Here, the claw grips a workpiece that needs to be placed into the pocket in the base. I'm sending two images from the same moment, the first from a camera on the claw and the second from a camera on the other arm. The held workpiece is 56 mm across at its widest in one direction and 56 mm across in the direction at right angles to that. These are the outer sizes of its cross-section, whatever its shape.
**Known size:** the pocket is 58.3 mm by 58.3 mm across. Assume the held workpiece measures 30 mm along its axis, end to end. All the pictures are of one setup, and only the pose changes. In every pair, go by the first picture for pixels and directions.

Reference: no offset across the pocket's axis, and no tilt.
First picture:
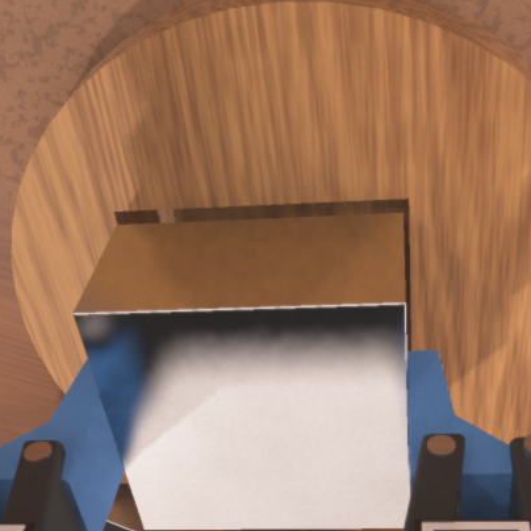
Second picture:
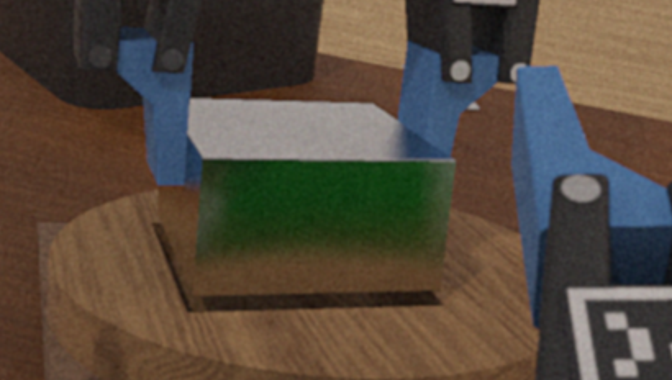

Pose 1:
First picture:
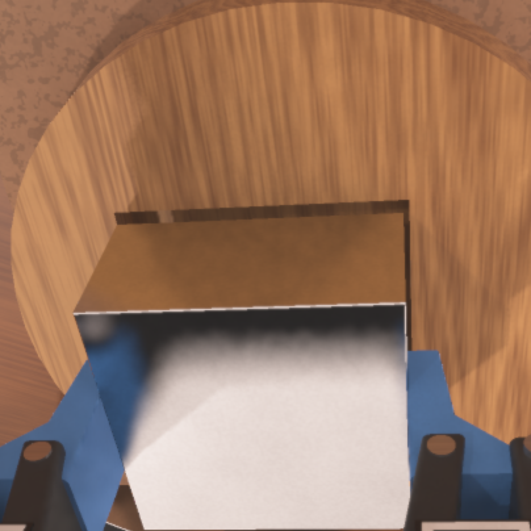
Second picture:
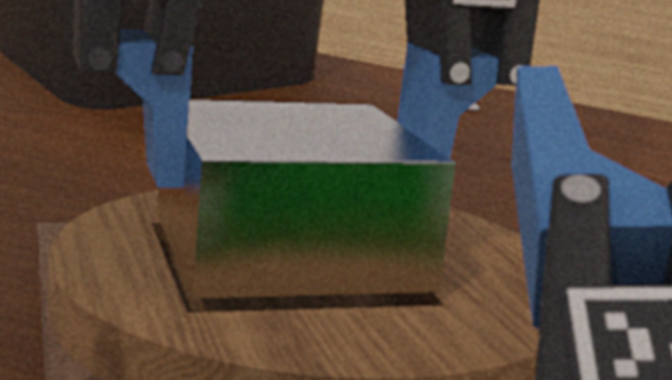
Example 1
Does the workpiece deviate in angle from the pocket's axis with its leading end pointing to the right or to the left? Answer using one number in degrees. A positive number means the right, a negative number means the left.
0

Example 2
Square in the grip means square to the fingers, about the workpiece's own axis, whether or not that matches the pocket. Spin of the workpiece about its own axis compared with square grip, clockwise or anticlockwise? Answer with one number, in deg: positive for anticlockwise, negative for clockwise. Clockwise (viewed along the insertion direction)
0

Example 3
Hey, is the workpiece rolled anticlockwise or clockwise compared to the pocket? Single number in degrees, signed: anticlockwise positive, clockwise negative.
0

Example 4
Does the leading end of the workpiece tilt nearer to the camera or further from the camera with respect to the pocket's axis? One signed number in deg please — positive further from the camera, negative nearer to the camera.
0
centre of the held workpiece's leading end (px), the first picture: [274, 334]
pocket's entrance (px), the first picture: [276, 327]
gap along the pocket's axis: 3 mm

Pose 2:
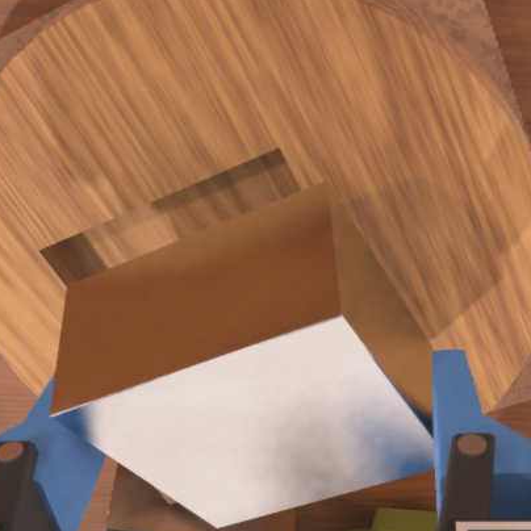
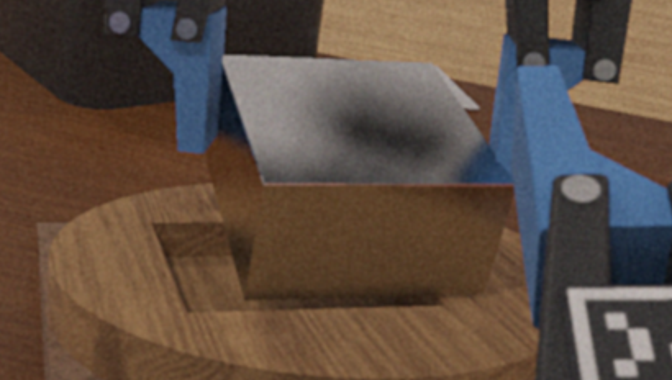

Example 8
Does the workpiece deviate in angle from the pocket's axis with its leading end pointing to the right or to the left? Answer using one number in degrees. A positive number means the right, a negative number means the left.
-11

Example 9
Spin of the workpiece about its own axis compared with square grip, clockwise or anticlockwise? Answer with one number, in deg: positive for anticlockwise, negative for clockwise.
20

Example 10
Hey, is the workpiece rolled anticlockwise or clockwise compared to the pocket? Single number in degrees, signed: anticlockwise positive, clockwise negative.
0

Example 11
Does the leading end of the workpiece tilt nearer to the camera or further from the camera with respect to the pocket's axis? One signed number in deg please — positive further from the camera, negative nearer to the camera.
-14
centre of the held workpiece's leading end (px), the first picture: [262, 317]
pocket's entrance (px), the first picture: [222, 309]
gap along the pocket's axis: 10 mm

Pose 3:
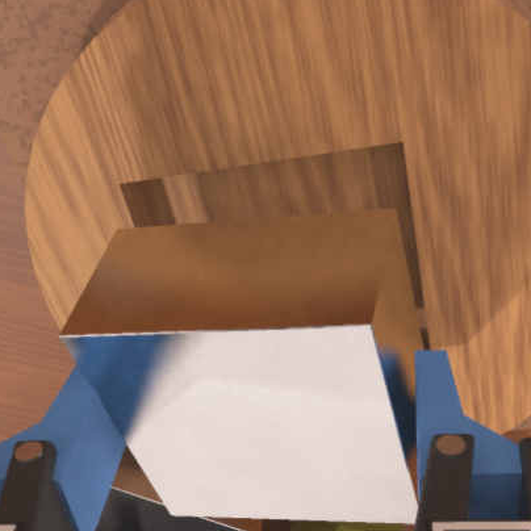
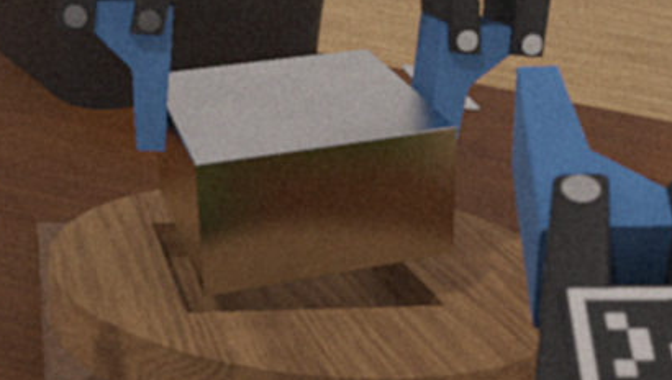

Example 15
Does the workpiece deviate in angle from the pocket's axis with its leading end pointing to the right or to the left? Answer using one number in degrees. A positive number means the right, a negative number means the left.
6

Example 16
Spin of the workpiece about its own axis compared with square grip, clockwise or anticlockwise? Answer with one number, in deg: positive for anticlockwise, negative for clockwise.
8

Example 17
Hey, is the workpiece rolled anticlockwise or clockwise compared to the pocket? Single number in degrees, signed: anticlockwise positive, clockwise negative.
2

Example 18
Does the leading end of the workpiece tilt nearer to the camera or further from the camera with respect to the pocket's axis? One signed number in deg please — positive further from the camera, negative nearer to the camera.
-10
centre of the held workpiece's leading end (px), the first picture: [287, 325]
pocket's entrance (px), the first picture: [287, 285]
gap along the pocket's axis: 12 mm

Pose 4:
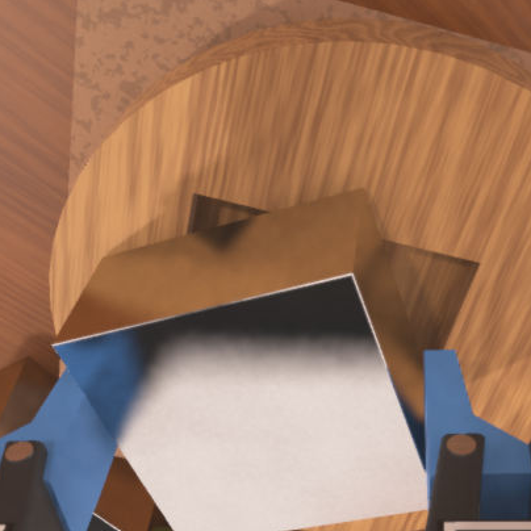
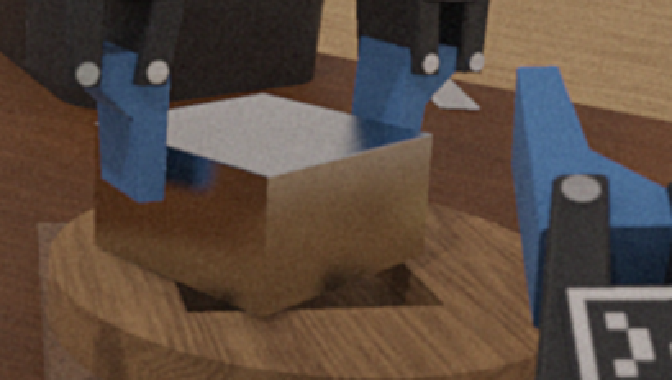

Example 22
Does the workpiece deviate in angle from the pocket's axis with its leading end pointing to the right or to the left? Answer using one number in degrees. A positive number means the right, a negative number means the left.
2

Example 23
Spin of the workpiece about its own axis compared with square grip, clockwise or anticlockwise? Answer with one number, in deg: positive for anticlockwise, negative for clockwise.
14

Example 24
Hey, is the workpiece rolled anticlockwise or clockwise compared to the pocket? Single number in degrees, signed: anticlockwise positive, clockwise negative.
33

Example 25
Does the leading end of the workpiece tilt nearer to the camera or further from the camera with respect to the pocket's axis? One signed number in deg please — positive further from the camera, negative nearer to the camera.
0
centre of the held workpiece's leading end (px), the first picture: [278, 335]
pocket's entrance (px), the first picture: [306, 341]
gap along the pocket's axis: 2 mm
